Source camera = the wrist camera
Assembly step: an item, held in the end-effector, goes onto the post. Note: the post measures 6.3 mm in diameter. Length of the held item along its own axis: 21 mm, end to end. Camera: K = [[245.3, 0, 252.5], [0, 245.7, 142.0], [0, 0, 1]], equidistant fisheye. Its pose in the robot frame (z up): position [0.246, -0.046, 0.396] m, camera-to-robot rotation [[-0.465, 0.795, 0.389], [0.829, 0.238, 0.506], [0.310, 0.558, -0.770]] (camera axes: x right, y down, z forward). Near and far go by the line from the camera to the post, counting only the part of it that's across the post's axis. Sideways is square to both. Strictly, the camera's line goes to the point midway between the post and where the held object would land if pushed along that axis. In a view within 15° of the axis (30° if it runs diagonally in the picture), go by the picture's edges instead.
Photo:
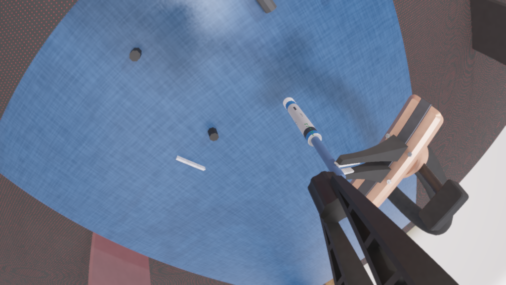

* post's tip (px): (340, 178)
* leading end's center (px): (323, 183)
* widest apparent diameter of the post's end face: 11 px
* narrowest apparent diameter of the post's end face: 8 px
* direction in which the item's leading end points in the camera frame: [-0.13, -0.49, 0.86]
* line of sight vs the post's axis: 47°

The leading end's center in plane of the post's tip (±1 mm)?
yes
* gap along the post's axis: 0.1 mm
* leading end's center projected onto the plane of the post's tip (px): (322, 183)
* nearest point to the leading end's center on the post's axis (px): (341, 179)

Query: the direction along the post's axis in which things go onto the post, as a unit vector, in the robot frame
[0.00, 0.21, -0.98]

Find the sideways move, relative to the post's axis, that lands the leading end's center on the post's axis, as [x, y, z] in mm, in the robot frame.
[-6.5, 8.5, 1.9]

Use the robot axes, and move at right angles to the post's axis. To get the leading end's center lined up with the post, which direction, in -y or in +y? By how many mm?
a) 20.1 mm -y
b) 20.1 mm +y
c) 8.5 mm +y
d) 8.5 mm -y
c

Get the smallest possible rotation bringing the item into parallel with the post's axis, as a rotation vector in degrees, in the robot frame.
[0, 0, 0]

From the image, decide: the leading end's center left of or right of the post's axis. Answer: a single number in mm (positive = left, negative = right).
+9.8

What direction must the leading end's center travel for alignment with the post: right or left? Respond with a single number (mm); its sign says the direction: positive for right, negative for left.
+9.8

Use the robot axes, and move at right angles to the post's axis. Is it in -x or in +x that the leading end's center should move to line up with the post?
-x
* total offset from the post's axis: 10.9 mm
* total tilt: 0°
